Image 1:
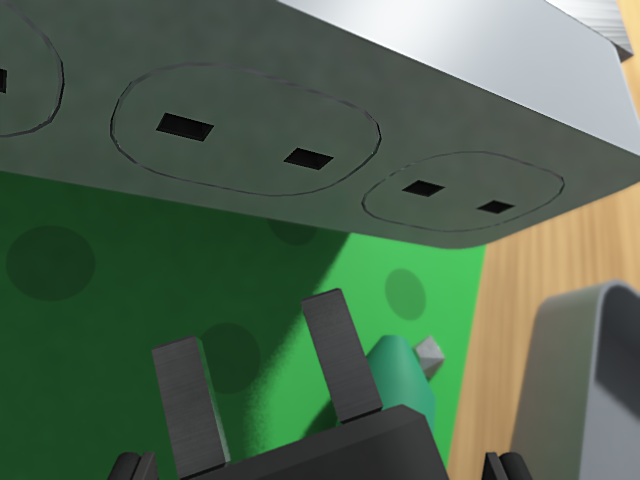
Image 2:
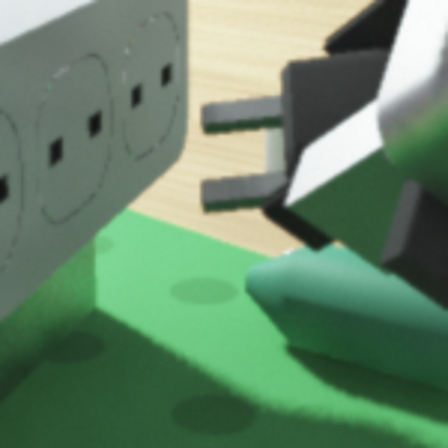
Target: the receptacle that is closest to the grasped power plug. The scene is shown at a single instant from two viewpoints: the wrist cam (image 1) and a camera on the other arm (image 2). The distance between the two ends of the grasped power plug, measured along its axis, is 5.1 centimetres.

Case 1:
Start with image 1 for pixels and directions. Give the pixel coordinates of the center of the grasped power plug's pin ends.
(249, 318)

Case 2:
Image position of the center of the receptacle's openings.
(251, 144)

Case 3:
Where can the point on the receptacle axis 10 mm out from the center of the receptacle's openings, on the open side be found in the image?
(251, 199)

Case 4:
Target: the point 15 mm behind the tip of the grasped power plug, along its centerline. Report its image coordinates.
(278, 420)

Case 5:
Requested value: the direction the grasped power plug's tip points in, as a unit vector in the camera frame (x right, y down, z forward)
[-0.32, -0.89, 0.34]

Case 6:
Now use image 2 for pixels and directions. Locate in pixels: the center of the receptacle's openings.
(76, 137)

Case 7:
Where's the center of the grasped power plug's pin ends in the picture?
(201, 157)

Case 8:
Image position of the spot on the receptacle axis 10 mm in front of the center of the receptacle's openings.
(119, 142)

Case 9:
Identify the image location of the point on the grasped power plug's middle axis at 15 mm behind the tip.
(272, 149)

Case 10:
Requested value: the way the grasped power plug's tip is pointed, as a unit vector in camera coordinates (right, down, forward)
[-0.98, 0.11, 0.18]

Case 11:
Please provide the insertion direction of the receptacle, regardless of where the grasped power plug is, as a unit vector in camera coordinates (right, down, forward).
[-0.93, -0.09, 0.35]

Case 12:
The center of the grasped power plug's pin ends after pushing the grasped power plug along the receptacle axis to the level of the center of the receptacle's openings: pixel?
(77, 144)

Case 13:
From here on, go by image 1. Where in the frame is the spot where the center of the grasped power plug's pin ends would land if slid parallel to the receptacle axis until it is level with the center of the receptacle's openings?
(248, 150)

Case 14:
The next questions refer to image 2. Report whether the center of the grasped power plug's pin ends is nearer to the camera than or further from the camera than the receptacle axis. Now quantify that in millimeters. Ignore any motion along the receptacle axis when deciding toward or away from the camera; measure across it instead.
0.8 mm further

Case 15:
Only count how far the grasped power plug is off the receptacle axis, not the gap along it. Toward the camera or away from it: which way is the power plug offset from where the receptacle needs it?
Away

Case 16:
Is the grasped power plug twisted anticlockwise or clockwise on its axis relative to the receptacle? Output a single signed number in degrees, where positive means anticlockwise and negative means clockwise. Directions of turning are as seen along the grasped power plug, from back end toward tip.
+32

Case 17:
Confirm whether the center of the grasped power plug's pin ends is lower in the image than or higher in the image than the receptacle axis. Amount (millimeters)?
1.5 mm lower

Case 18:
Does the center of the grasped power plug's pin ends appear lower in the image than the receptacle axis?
Yes

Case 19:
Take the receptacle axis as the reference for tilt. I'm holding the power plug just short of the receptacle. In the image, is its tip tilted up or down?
Down

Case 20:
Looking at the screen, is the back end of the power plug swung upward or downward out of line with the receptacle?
upward

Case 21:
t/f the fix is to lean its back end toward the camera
true

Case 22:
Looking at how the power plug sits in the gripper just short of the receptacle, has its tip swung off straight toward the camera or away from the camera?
Its tip has swung 10° toward the camera.
